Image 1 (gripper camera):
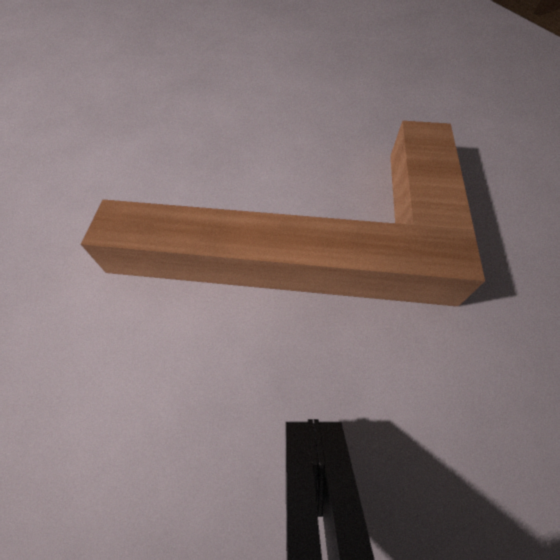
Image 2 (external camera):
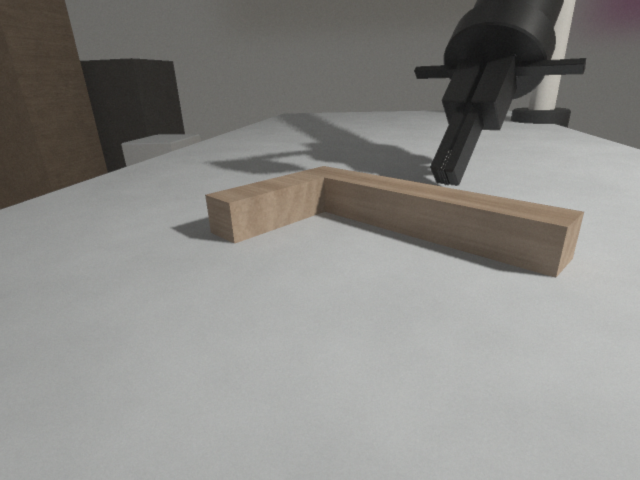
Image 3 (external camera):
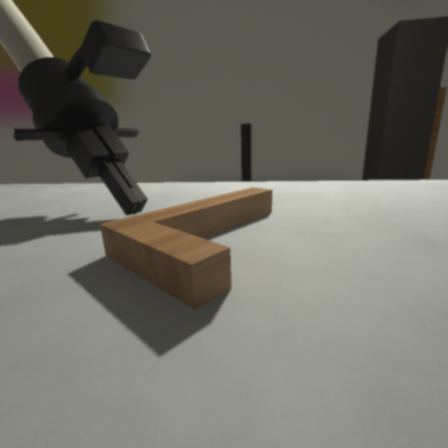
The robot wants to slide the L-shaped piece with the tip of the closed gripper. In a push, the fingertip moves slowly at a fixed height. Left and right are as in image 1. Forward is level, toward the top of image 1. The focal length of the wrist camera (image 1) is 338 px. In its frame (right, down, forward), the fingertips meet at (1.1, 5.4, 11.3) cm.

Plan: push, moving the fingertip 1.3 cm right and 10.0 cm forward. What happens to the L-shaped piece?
It slides along with almost no turn.
